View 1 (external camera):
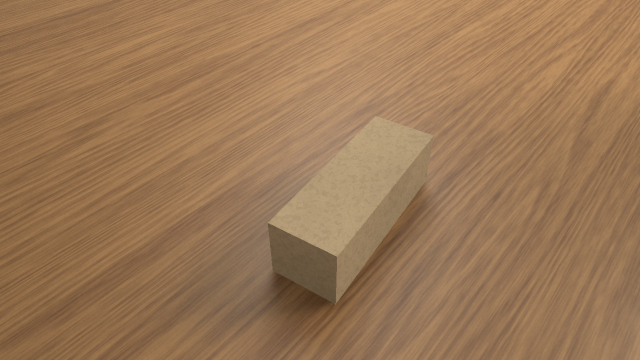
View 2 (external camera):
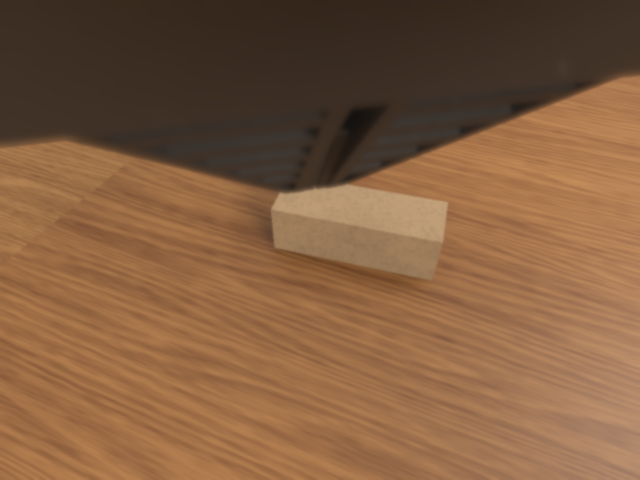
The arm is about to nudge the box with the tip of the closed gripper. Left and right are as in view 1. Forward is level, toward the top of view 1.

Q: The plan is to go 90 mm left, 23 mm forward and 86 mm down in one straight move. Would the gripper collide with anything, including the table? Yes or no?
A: No
